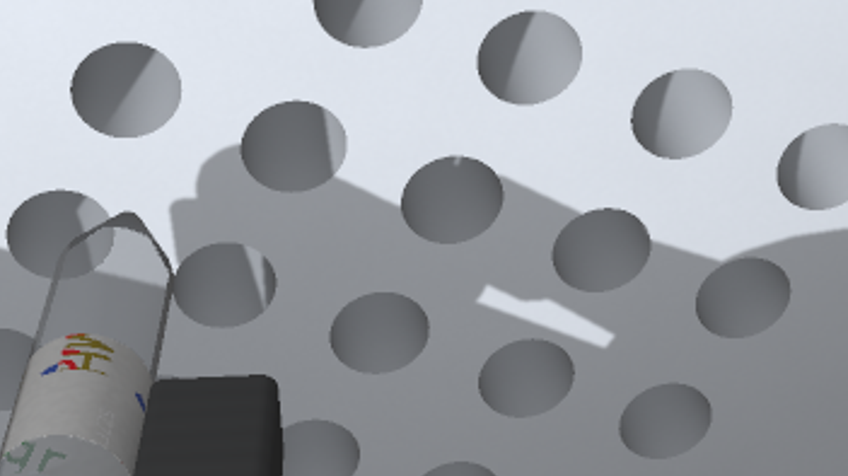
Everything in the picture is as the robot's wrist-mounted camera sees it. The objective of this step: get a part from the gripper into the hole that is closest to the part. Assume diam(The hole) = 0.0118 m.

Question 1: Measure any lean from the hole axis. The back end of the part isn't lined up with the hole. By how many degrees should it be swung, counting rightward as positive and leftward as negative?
+7°
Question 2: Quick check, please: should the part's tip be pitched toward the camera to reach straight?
Yes
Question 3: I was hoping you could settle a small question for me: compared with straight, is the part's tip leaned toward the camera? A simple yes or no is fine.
No
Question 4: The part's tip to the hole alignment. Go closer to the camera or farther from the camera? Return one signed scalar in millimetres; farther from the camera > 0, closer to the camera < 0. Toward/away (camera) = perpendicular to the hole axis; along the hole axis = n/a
-5
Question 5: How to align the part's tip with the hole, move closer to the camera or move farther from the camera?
Closer
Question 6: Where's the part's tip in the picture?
(128,223)
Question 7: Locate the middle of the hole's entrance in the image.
(126,90)
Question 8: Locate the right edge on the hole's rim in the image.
(181,90)
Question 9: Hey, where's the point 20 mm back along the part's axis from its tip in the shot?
(100,336)
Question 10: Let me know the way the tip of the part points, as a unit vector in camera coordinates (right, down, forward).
[-0.02, -0.41, 0.91]
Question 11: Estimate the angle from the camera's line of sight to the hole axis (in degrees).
29
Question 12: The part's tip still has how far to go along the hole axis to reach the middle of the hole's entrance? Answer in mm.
18 mm
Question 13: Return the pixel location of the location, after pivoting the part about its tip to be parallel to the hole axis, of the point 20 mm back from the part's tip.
(126,343)
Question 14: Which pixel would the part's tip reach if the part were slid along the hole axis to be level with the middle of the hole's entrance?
(128,133)
